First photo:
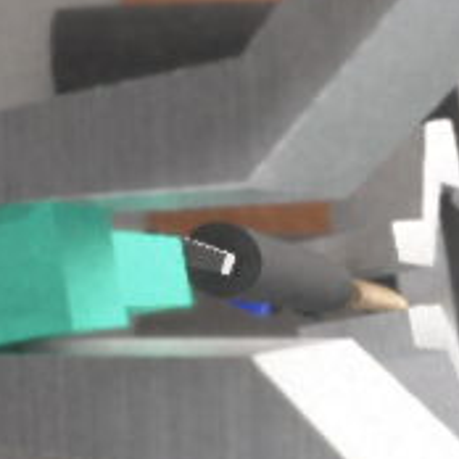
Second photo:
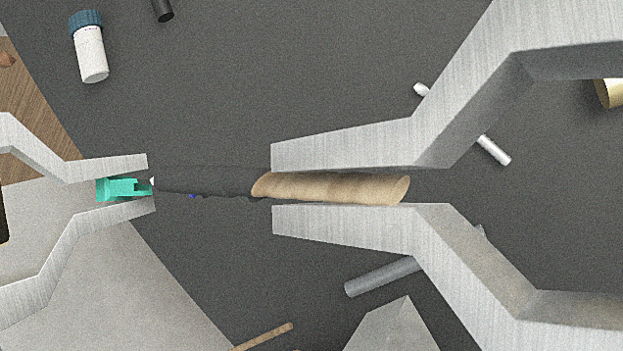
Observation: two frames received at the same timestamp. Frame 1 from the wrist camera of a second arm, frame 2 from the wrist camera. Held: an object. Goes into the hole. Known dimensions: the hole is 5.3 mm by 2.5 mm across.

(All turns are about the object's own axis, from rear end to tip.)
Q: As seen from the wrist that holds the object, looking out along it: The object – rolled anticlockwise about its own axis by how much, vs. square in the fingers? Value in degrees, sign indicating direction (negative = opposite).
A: 30
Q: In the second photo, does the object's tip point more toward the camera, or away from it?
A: Away
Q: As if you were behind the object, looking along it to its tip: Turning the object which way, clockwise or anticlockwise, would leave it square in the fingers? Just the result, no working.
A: Clockwise
